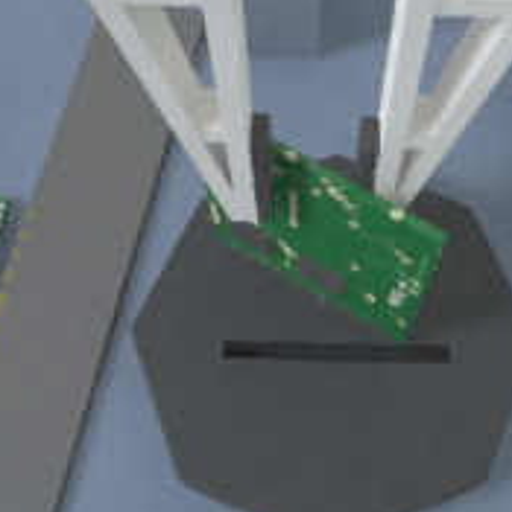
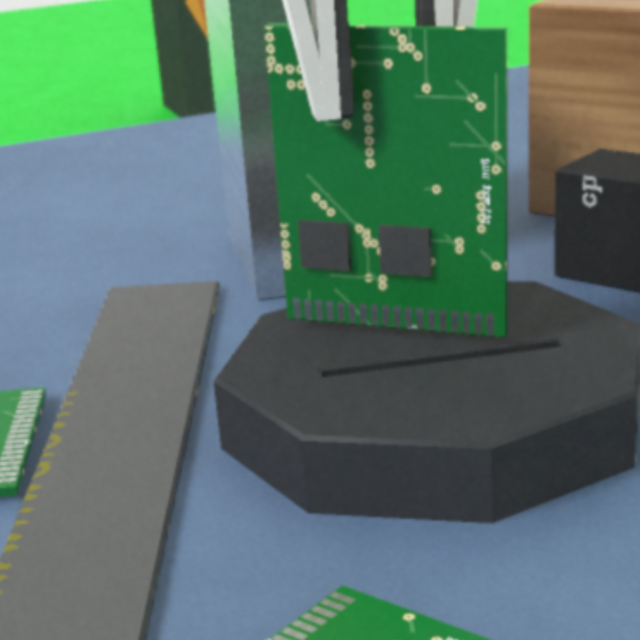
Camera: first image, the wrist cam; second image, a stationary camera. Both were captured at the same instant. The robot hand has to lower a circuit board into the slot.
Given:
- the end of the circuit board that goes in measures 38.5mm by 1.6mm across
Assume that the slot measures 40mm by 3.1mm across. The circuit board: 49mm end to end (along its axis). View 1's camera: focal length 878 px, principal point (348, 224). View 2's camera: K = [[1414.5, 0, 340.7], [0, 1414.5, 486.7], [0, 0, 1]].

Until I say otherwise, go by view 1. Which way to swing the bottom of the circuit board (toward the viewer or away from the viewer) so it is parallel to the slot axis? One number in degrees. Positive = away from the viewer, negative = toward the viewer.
-1
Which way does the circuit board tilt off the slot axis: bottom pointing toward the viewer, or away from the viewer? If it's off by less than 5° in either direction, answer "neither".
neither
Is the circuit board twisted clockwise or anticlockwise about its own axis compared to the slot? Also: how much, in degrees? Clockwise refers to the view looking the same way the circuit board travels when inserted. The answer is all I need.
30° clockwise
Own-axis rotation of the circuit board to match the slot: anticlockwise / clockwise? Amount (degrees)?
30° anticlockwise
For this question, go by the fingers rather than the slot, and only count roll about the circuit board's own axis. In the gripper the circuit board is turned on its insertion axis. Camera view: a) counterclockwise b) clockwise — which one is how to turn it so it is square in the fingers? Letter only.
a
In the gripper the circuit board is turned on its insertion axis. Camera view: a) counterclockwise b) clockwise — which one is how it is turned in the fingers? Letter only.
b
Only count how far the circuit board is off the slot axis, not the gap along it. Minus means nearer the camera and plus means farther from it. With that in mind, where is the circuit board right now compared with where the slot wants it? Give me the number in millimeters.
+10.7 mm
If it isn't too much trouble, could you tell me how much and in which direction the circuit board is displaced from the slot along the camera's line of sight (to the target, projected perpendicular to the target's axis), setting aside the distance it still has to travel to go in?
10.7 mm away from the camera
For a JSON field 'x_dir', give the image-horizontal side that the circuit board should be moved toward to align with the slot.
right
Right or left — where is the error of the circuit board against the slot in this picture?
Left
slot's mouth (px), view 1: (339, 350)
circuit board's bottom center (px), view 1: (309, 288)
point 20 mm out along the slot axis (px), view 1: (344, 317)
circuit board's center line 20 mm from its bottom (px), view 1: (311, 248)
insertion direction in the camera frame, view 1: [-0.05, 0.40, 0.92]
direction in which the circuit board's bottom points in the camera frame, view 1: [-0.05, 0.39, 0.92]
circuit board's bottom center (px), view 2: (394, 326)
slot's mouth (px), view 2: (442, 357)
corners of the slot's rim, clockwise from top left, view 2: (320, 368), (557, 338), (563, 345), (323, 376)
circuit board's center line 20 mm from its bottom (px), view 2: (390, 211)
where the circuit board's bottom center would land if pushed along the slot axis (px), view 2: (395, 336)
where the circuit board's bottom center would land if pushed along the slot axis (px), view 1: (309, 291)
